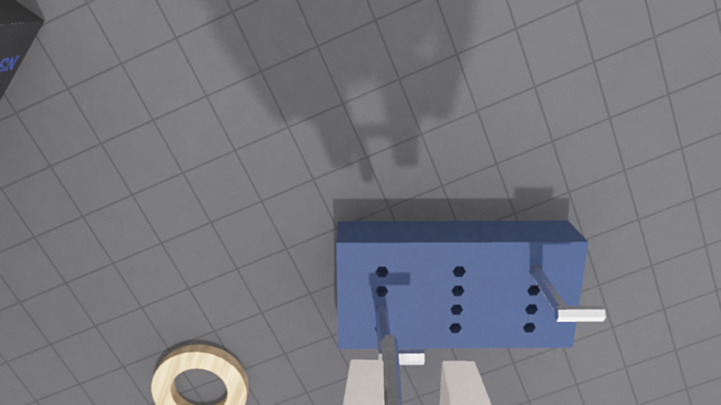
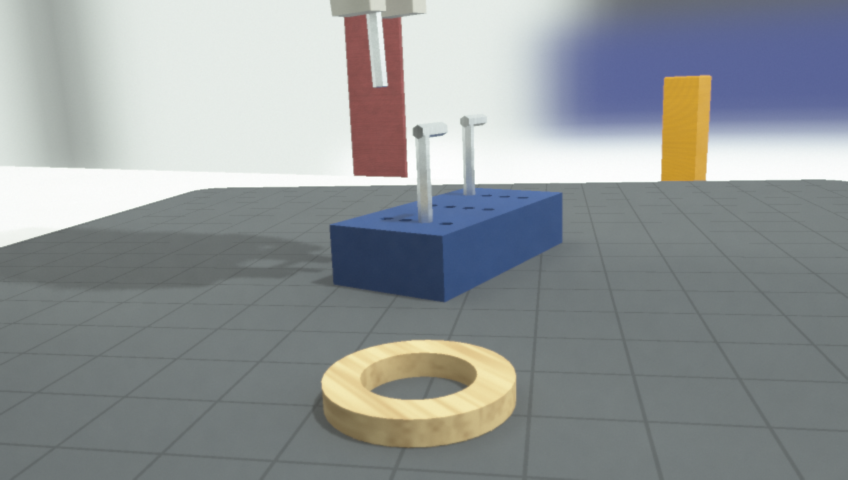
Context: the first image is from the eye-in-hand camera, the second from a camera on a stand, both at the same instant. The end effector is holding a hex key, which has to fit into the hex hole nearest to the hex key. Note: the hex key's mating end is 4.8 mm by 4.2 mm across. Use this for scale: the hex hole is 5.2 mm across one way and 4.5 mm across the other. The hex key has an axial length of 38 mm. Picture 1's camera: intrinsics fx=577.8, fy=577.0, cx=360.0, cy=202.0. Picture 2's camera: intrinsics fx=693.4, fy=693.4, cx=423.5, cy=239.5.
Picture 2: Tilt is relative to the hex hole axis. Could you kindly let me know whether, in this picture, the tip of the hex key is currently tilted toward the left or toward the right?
The tip is tilted toward the right.
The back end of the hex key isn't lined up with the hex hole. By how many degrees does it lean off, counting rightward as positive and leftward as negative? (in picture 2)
-2°
